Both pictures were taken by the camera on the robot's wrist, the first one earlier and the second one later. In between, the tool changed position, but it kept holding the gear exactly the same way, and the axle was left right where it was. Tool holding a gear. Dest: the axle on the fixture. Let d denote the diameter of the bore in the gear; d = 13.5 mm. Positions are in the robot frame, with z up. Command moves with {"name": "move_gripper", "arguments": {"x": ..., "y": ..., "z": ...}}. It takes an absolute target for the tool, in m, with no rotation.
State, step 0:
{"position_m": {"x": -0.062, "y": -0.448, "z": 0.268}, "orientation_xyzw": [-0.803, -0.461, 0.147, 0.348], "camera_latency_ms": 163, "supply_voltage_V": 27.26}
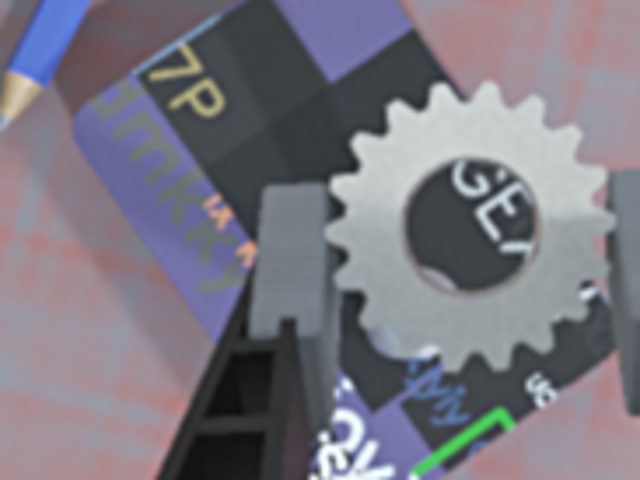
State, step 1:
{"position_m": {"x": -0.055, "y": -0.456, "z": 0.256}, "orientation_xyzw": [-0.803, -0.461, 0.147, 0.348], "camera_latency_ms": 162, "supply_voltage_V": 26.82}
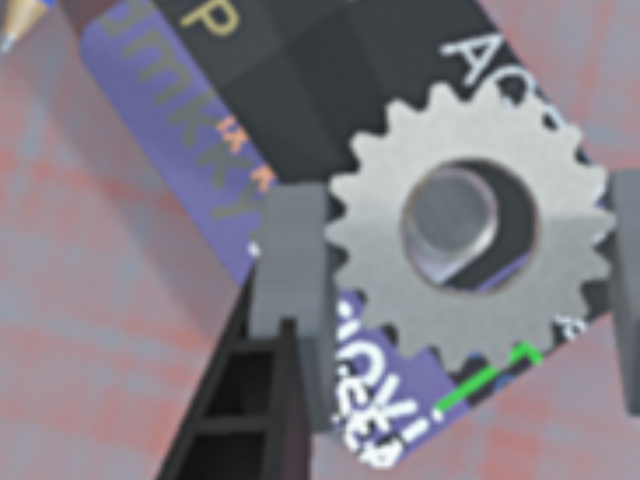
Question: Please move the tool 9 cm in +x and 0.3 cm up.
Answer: {"name": "move_gripper", "arguments": {"x": 0.035, "y": -0.456, "z": 0.259}}
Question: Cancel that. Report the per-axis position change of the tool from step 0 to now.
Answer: {"x": 0.007, "y": -0.008, "z": -0.012}
